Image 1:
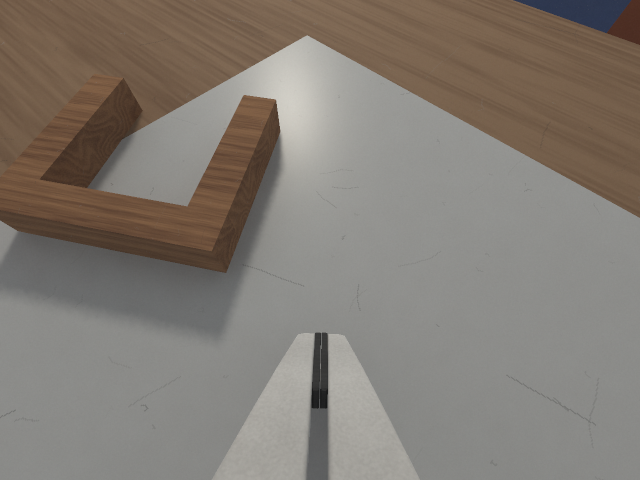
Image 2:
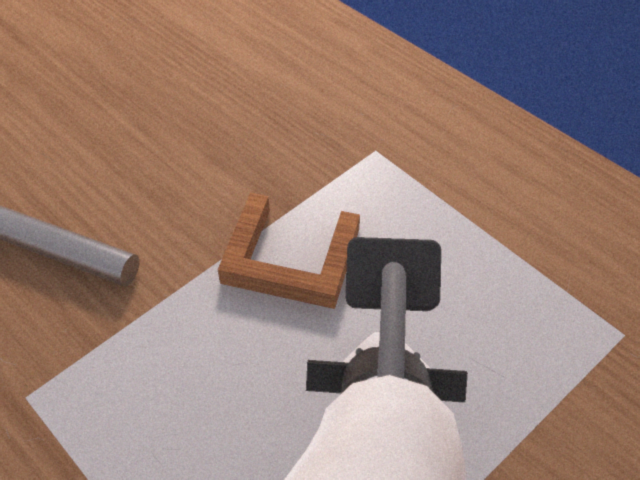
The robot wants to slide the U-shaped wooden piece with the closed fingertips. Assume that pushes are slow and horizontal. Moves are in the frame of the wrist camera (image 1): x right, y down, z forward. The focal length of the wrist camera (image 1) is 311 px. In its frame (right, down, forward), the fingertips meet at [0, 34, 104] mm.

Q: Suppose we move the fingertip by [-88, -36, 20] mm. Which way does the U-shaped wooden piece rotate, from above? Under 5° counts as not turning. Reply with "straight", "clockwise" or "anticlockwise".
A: straight

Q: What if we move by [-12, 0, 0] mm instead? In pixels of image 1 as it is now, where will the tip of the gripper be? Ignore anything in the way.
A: [286, 340]

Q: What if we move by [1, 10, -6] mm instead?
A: [324, 379]

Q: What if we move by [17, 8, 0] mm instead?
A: [372, 364]

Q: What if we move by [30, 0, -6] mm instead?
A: [416, 346]

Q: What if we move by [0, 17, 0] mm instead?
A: [321, 389]
